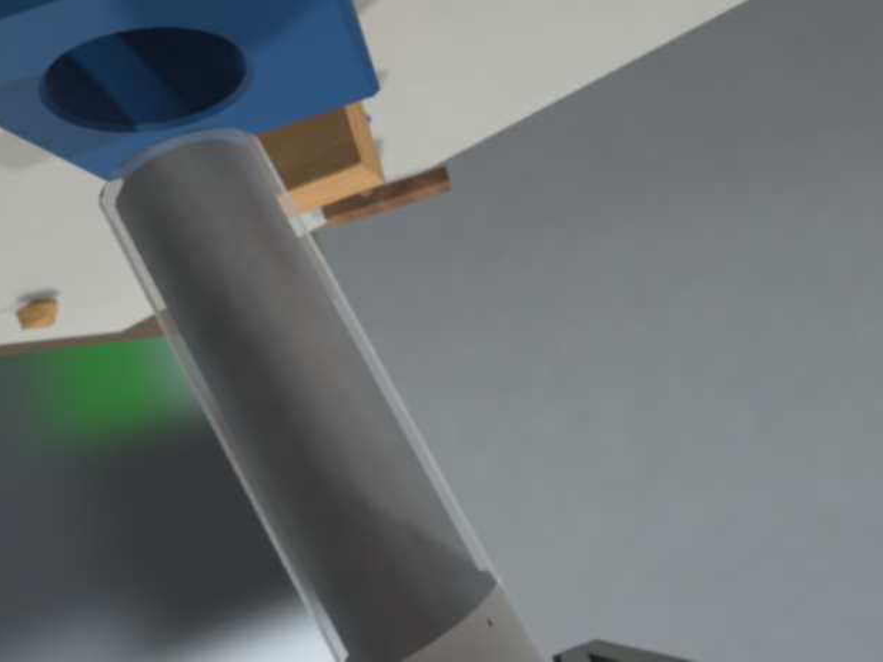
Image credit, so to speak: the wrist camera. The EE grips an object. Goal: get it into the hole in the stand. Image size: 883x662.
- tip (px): (180, 171)
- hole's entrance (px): (153, 86)
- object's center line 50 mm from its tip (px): (365, 518)
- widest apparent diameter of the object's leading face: 155 px
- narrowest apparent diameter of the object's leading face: 68 px
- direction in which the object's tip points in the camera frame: [-0.49, -0.87, 0.09]
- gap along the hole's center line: 12.0 mm
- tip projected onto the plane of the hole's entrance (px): (156, 85)
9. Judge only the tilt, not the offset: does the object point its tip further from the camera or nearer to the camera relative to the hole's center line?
further
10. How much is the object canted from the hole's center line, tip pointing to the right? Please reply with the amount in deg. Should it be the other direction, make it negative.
-11
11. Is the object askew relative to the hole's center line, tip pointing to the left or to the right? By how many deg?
left, 11°
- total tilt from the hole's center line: 12°
